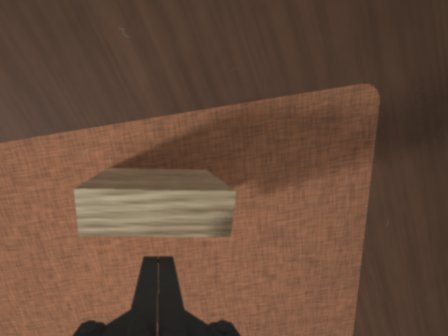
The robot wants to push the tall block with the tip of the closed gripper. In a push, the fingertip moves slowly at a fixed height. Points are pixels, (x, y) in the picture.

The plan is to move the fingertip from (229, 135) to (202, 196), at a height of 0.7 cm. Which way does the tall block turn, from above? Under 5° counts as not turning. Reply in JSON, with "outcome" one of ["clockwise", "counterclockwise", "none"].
{"outcome": "clockwise"}
